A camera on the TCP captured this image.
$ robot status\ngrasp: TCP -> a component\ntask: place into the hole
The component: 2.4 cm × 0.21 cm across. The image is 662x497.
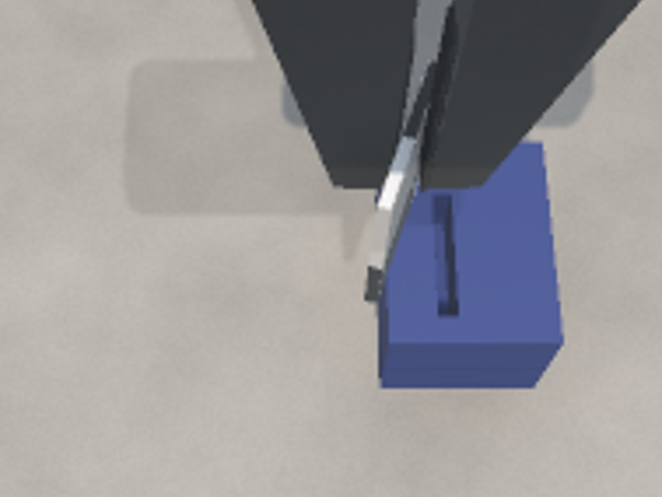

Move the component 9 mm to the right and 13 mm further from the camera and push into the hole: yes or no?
No. Twist the component 19 degrees anticlockwise, as seen from its upper end. Then make that move, and push it straight in.
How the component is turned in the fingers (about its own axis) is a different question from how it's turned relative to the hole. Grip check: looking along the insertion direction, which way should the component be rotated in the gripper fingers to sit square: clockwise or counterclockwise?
Counterclockwise
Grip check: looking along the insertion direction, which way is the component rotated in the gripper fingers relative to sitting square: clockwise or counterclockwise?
Clockwise
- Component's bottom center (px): (392, 237)
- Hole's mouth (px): (445, 253)
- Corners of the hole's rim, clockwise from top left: (431, 193), (451, 193), (459, 316), (438, 316)
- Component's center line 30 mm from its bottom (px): (409, 140)
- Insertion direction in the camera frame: [0.00, 0.39, 0.92]
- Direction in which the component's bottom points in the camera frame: [0.00, 0.39, 0.92]
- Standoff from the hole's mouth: 29 mm
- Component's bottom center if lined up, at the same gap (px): (466, 179)
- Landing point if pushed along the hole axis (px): (381, 305)
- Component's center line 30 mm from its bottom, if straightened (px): (409, 140)
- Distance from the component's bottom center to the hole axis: 16 mm
